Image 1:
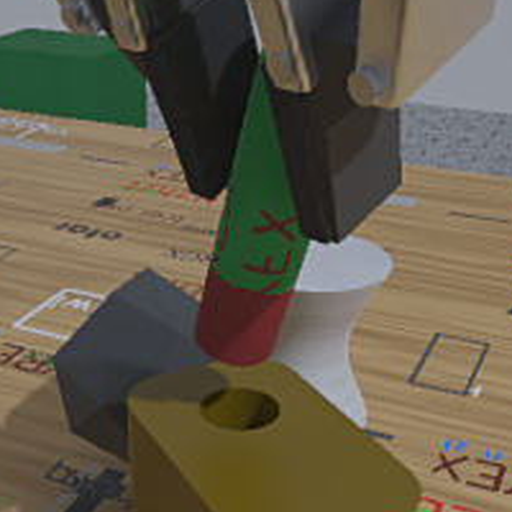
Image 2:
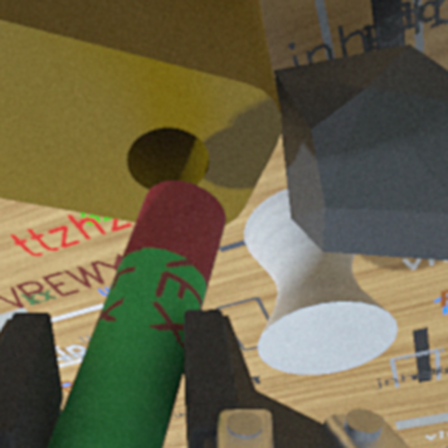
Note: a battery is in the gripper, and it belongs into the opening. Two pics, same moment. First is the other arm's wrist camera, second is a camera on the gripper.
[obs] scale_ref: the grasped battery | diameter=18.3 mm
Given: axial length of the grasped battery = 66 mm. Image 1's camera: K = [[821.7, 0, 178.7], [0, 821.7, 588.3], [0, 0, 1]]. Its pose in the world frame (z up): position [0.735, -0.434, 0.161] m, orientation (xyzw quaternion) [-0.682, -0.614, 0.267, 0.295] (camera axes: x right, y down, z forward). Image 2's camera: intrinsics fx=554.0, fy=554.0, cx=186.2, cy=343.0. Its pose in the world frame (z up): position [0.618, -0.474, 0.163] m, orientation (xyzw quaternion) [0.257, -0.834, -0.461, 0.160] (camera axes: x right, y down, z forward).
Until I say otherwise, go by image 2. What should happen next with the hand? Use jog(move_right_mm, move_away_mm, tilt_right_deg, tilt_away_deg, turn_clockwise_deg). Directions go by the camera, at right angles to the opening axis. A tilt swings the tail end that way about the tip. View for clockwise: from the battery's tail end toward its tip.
jog(-3.4, -0.3, 16, -1, 0)
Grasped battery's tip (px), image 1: (232, 340)
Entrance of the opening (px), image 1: (239, 408)
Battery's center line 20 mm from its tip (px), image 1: (256, 260)
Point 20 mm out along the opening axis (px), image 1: (243, 327)
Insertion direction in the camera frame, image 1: [0.00, 0.73, 0.68]
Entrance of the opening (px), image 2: (168, 162)
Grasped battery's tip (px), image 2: (185, 212)
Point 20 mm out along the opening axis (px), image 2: (169, 227)
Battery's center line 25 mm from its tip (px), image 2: (154, 305)
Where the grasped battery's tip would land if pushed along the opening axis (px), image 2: (183, 163)
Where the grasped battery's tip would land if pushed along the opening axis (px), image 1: (230, 402)
